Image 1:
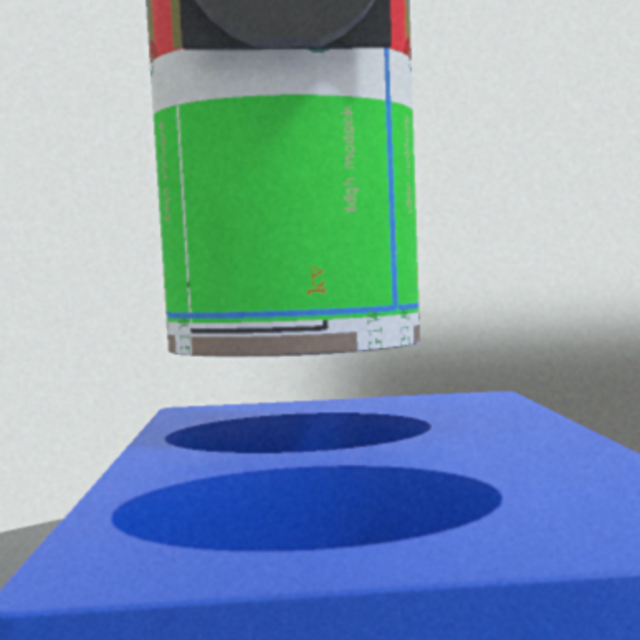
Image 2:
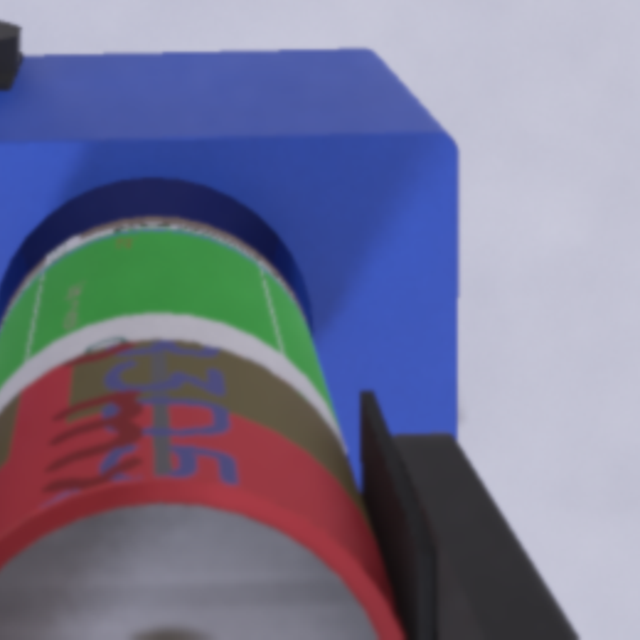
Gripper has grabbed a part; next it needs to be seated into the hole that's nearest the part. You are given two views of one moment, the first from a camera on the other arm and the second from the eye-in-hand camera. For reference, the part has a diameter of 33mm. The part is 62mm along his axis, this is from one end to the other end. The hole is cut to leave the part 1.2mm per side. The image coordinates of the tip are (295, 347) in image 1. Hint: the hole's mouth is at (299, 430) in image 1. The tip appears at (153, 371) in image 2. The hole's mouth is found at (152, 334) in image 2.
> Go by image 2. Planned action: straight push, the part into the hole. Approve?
Yes. It's lined up and straight, so guide it straight in.
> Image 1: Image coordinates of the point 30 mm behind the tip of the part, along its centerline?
(284, 114)
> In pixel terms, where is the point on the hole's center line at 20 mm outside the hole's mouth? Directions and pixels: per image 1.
(292, 279)
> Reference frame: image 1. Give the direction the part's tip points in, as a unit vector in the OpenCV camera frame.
[0.03, 0.99, 0.14]
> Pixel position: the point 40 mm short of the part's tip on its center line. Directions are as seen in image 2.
(159, 563)
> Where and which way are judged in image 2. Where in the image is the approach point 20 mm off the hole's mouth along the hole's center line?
(154, 405)
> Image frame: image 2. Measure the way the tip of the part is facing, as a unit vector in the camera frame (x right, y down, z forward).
[-0.02, -0.12, 0.99]
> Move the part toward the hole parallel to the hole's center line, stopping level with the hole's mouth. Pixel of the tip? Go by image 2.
(152, 334)
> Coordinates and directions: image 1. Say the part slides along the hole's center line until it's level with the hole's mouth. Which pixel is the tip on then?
(299, 430)
